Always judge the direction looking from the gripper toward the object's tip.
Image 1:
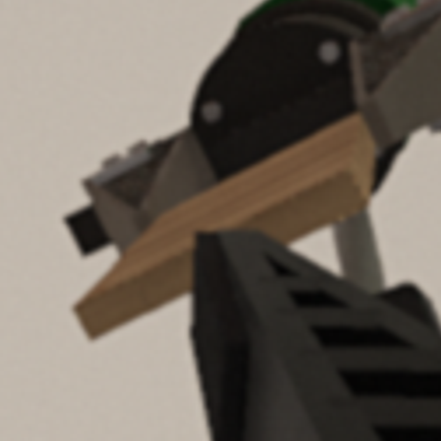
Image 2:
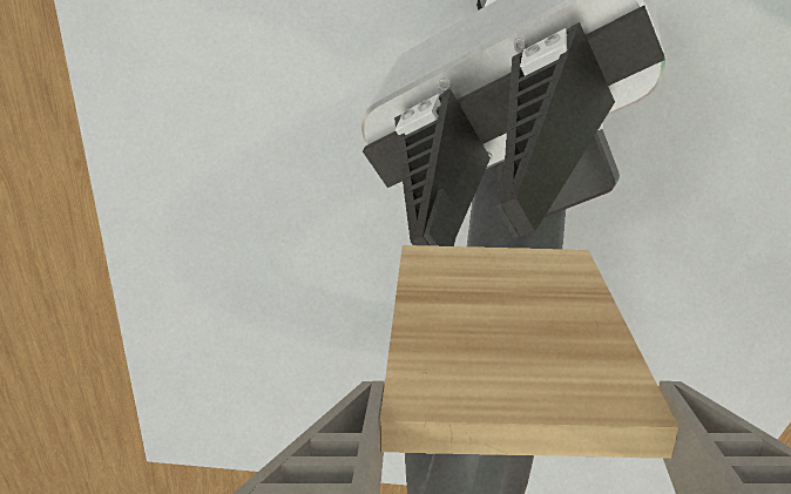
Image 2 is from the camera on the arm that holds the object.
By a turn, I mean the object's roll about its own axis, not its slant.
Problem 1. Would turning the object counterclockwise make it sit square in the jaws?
Yes

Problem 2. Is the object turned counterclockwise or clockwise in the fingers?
Clockwise

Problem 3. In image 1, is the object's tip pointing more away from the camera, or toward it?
Toward
